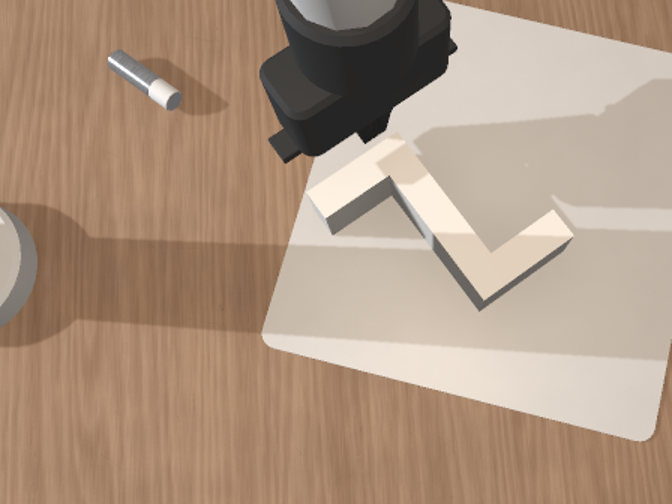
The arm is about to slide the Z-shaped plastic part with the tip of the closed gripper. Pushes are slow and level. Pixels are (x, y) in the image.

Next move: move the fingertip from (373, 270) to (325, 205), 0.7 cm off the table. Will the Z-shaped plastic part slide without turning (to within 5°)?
No
